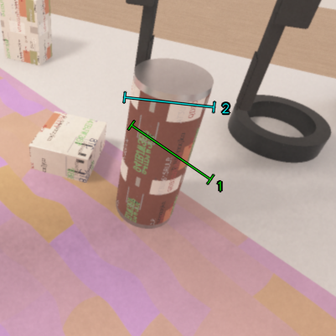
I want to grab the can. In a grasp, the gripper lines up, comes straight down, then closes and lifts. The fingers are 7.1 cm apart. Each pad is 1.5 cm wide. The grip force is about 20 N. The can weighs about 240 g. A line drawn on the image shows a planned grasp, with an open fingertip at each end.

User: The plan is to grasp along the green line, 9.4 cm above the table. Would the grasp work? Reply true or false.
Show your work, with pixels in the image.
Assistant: Open fingertips: (131, 125) and (210, 179)
Way in: a finger hits the can at (145, 74).
Answer: false
